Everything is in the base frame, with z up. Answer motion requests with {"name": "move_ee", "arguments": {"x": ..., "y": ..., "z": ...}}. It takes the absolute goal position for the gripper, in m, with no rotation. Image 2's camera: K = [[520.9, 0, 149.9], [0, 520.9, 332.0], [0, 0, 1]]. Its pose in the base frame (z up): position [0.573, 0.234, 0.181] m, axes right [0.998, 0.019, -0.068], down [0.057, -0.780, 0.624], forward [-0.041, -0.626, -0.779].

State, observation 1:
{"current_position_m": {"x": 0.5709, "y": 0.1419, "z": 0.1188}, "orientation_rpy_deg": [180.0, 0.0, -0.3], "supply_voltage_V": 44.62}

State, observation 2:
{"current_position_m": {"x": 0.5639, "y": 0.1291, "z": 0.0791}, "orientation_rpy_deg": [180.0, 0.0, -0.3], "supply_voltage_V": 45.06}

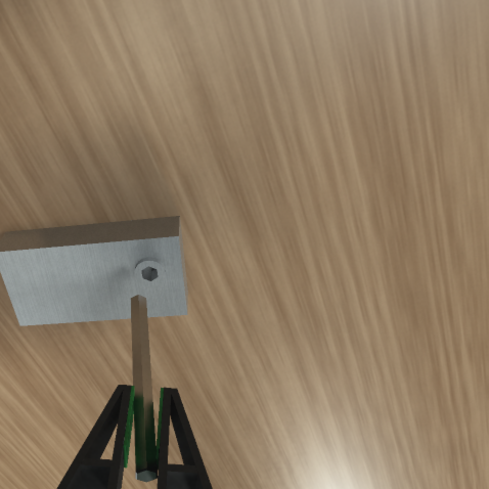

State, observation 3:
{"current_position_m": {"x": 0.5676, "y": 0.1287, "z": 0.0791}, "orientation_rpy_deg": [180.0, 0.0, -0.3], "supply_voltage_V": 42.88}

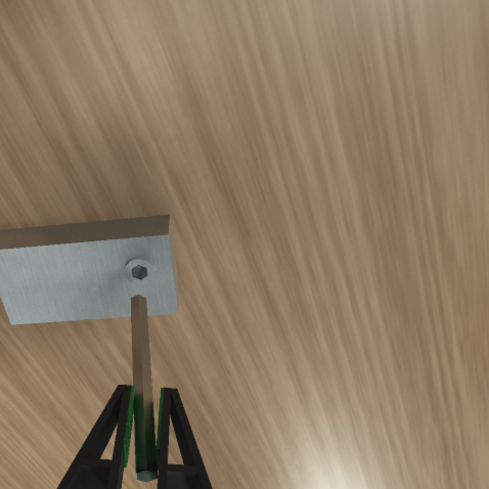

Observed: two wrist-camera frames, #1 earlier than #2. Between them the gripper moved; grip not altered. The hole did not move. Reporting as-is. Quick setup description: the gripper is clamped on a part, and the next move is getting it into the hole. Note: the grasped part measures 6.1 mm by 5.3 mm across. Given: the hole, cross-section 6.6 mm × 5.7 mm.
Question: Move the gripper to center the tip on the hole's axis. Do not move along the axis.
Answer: {"name": "move_ee", "arguments": {"x": 0.5665, "y": 0.1288, "z": 0.0791}}

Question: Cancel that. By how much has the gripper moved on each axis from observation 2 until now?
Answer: {"x": 0.0037, "y": -0.0004, "z": 0.0000}

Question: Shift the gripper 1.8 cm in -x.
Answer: {"name": "move_ee", "arguments": {"x": 0.5496, "y": 0.1287, "z": 0.0791}}
